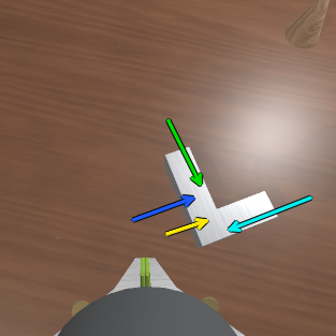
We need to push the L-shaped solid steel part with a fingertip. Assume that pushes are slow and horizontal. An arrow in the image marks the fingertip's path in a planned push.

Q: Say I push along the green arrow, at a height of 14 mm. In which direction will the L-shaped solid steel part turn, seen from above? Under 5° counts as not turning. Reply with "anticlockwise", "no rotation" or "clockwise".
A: no rotation

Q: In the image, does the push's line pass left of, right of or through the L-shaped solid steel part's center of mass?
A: Through it

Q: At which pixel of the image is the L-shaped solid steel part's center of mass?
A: (210, 203)

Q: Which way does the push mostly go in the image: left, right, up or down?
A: down

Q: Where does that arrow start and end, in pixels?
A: From (168, 120) to (200, 183)
